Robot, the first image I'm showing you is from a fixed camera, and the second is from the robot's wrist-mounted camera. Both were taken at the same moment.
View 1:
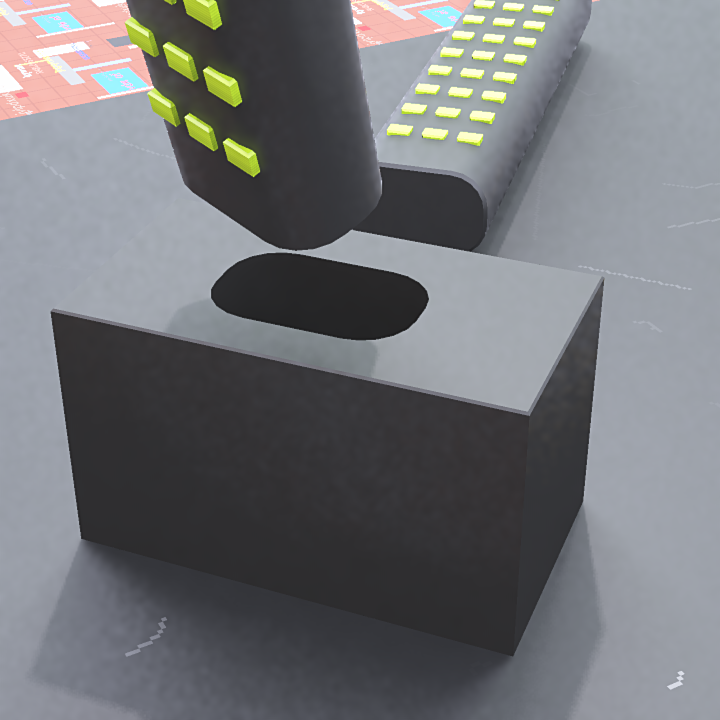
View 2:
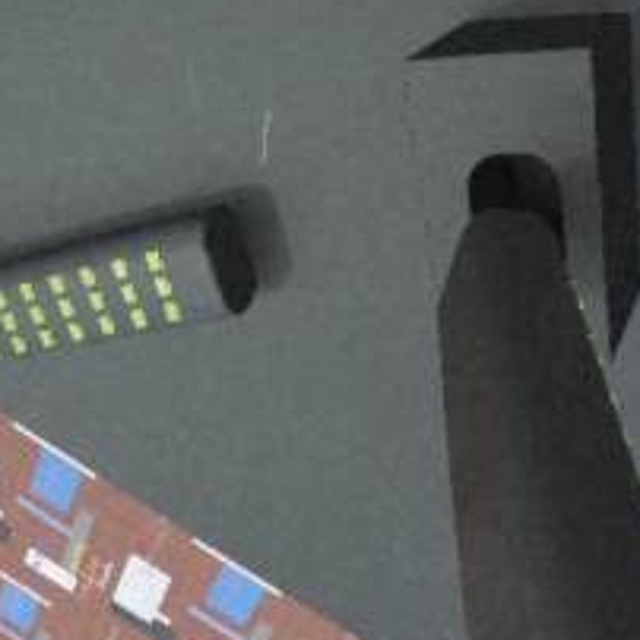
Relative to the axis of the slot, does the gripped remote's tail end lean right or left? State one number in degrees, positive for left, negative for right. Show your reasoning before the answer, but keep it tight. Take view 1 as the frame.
Leading end at [280, 180]
20 mm back along its center line: [254, 73]
If it were straight, that would be at [275, 46]
The difference has a component of 21.6 px left
At about 7.46 px/mm, that's 21.6 / 7.46 = 2.9 mm
Its tail end leans asin(2.9 / 20) = 8° that way, so its leading end points right
Answer: +8
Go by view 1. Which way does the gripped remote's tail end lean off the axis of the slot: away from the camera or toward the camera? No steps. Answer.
Toward
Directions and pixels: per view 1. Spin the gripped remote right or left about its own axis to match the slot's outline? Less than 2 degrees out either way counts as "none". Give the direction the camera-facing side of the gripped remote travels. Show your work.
Across its leading end, its midline runs from [233, 217] to [326, 144]
Matched to the slot, that would run from [255, 226] to [304, 136]
So it's rolled about 24° left
Answer: Right
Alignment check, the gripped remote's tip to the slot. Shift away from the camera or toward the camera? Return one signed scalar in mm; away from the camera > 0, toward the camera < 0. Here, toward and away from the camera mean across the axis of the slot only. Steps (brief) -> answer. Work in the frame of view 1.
View 1: leading end at [280, 180], slot at [319, 294]
View 2: leading end at [496, 279], slot at [516, 222]
Let g be the gap along the axis, d the offset away from view 1's camera, and s the offset to the right in view 1
s ≈ -5.2 mm
In view 1 it looks 16.4 mm out along the axis: 0.87 g + 0.5 d + 0.01 s = 16.4
In view 2 it looks 11.9 mm out along the axis: 0.44 g + 0.81 d - 0.4 s = 11.9
Solving: g = 17.4 mm, d = 2.7 mm
Answer: -2.7
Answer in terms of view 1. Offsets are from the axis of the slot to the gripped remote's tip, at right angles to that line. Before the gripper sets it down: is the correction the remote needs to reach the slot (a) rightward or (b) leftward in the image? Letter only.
a
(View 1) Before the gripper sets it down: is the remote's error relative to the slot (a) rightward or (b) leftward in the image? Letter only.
b
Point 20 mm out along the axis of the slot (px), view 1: [316, 171]
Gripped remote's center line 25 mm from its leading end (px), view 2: [505, 330]
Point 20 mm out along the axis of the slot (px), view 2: [490, 258]
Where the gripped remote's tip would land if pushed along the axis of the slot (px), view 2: [518, 247]
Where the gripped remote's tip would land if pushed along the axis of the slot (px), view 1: [284, 286]
